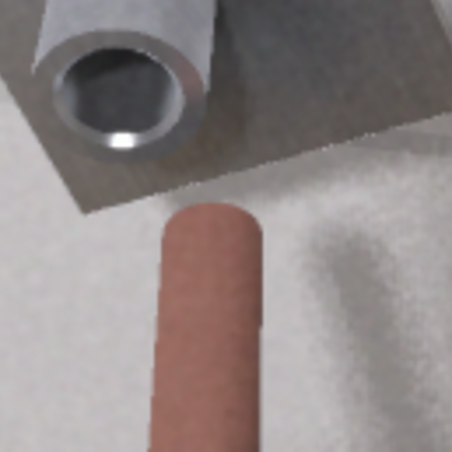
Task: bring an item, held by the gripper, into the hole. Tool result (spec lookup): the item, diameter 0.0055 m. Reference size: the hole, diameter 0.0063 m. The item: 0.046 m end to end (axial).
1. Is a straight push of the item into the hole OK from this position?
No. Tilt the item's rear end 2 degrees left and 4 degrees toward the camera, pivoting on its tip. Move the item 6 mm left and 5 mm toward the camera. Then guide it straight in.
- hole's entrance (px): (117, 97)
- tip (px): (212, 236)
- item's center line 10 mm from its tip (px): (206, 397)
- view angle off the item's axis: 51 degrees
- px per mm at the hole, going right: 18.2
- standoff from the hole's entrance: 4 mm
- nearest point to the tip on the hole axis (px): (109, 155)
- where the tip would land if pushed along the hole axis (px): (217, 177)
